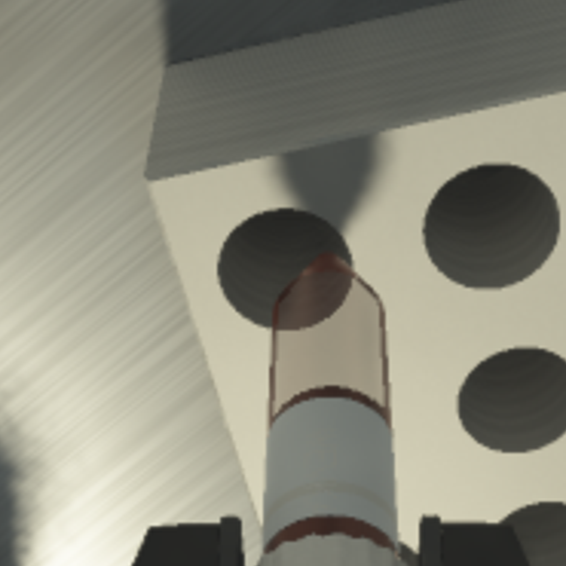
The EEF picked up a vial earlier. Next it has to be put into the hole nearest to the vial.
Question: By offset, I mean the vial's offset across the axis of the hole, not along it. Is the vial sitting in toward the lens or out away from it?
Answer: in

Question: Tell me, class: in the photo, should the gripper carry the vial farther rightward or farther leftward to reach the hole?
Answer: It should carry it farther leftward.

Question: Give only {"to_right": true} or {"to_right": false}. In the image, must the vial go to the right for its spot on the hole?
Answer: {"to_right": false}

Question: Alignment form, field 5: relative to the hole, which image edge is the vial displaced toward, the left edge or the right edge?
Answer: Right edge

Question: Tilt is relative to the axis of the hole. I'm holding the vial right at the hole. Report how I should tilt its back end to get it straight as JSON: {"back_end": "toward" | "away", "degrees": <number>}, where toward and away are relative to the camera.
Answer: {"back_end": "toward", "degrees": 5}

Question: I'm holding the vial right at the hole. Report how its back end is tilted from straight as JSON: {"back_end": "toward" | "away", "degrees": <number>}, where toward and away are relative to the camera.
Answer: {"back_end": "away", "degrees": 5}

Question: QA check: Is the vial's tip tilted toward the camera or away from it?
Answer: The tip is tilted 5° toward the camera.
